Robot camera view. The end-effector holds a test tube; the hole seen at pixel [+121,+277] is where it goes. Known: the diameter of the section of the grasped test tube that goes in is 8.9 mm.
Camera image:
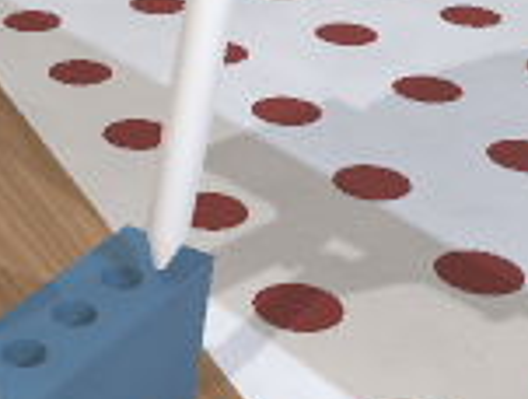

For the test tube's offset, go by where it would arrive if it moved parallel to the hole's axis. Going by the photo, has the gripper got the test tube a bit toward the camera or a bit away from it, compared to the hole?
A bit toward the camera, 3.5 mm.
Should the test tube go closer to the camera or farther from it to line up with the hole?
Farther
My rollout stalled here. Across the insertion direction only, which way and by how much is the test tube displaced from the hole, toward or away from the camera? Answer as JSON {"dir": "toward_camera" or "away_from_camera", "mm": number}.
{"dir": "toward_camera", "mm": 3.5}
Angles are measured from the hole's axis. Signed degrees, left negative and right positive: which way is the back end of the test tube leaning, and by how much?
+4°
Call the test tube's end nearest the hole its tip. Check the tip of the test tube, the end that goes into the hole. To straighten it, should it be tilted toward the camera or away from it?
Away from it
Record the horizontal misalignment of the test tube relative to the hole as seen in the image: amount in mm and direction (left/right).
7.8 mm right
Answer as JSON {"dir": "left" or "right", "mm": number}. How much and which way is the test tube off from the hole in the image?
{"dir": "right", "mm": 7.8}
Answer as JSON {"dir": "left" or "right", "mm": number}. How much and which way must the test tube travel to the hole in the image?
{"dir": "left", "mm": 7.8}
